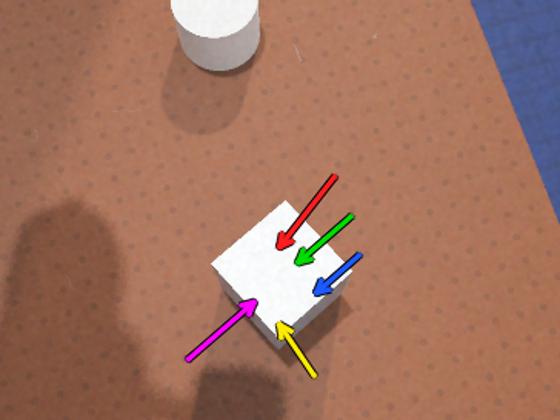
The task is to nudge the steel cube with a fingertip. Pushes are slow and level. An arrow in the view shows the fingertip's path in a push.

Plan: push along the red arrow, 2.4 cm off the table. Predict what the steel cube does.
It slides, and turns counterclockwise by about 15° (seen from above).

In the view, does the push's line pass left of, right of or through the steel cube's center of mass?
Left of it

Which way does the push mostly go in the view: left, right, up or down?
down

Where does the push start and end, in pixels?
From (334, 176) to (279, 247)
